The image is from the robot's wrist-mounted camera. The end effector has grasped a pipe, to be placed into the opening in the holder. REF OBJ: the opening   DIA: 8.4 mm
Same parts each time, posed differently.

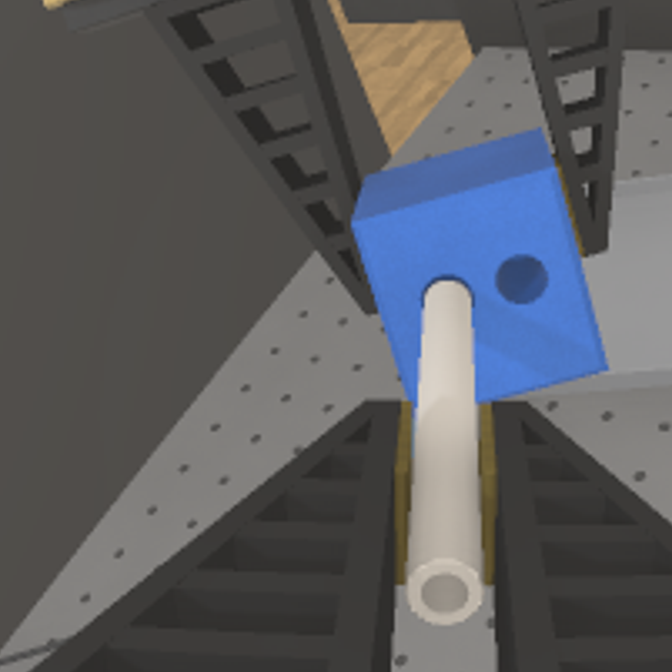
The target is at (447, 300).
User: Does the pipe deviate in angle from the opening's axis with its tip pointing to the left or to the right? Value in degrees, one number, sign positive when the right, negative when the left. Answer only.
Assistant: 0
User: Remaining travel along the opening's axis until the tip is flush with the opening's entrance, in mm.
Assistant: 1.1 mm

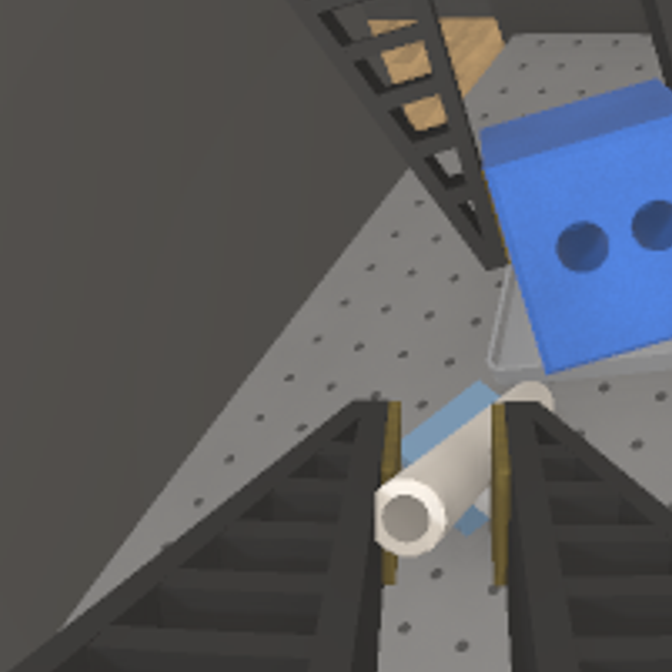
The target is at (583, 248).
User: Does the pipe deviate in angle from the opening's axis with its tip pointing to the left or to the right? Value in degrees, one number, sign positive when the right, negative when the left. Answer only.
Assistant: 7
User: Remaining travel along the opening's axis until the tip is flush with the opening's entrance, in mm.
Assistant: 2.3 mm

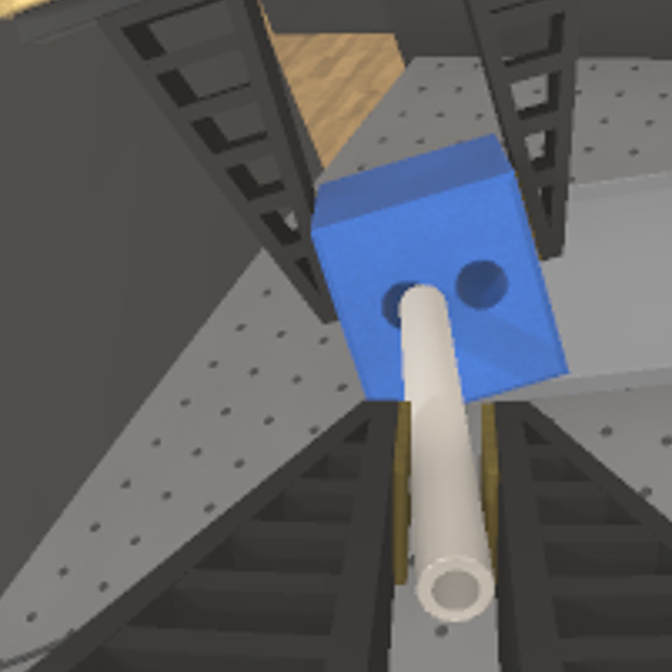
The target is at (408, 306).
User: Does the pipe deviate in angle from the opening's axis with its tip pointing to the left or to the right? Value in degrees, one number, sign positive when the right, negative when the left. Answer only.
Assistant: 0
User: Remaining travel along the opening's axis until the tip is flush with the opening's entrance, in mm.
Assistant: 1.1 mm
